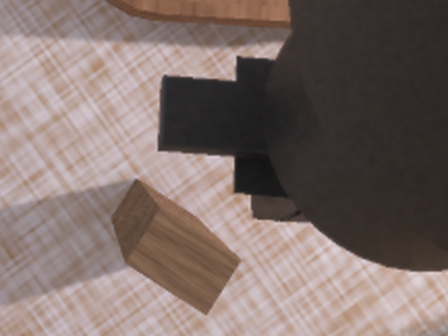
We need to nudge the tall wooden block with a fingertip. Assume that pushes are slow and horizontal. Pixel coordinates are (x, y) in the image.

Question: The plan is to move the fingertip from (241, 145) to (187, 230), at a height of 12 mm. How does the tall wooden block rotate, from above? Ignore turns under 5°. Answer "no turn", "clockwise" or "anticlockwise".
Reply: clockwise
